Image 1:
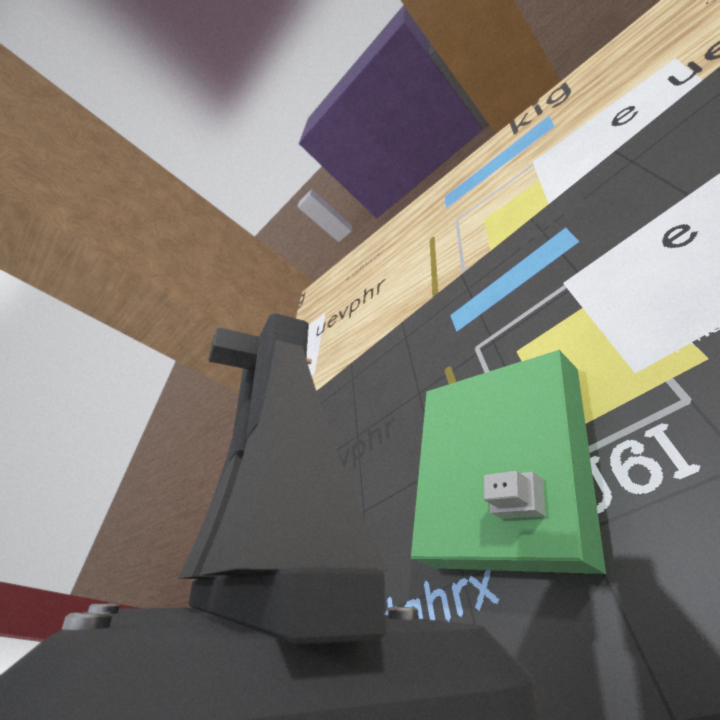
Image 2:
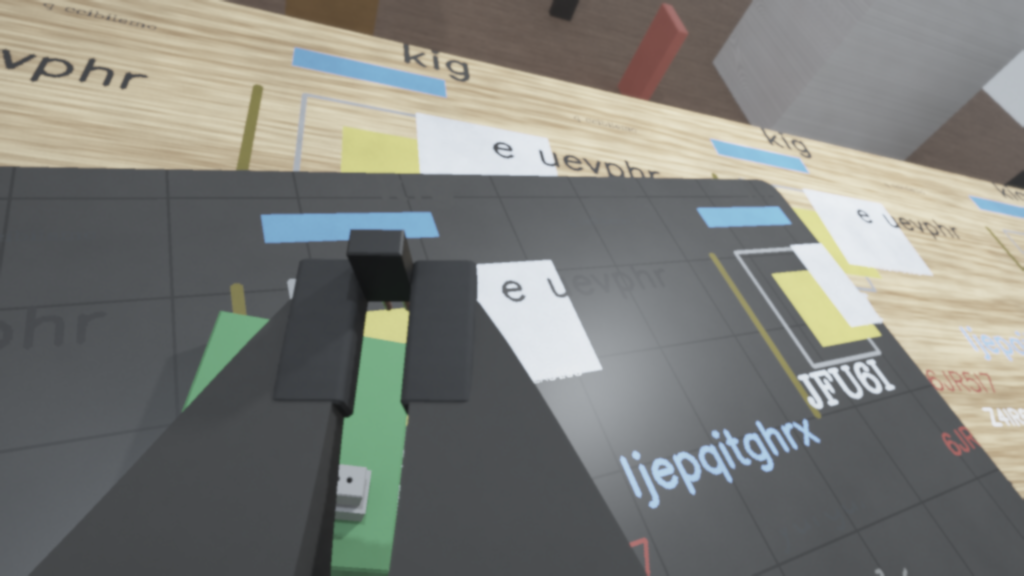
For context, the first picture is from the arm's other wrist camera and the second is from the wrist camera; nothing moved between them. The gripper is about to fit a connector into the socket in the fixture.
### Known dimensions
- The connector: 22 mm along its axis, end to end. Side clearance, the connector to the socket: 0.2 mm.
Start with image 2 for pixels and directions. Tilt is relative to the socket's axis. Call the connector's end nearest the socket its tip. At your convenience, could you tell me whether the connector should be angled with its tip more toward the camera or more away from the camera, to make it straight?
Toward
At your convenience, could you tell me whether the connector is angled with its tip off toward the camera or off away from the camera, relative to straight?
Away
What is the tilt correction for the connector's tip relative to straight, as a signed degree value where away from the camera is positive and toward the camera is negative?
-14°
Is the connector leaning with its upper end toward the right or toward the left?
Its upper end is leaning toward the left.
